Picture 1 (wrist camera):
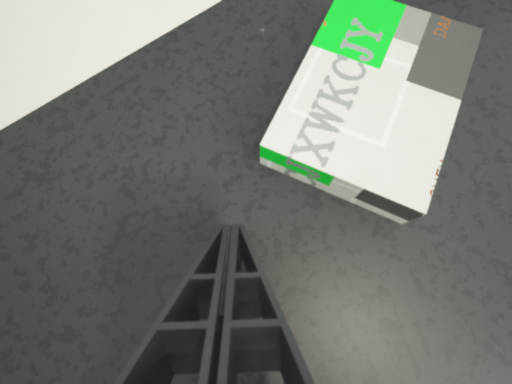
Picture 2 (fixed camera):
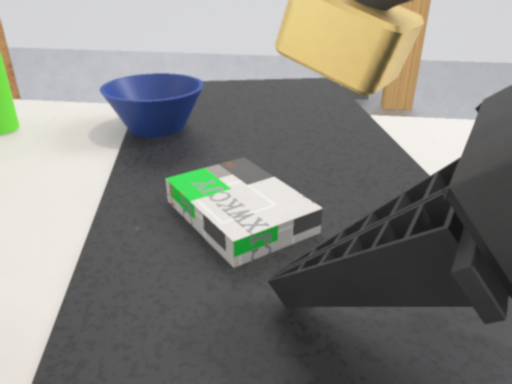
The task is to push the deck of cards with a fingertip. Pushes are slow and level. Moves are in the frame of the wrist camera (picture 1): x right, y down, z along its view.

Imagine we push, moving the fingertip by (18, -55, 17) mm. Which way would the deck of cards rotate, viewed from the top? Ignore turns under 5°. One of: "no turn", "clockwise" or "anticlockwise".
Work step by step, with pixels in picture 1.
The push goes from (233, 240) to (279, 99).
In picture 1, it goes mostly up.
The center of mass is at (370, 97).
The push's line passes left of the center of mass.
Pushing up, left of the center of mass, turns it clockwise.
Answer: clockwise
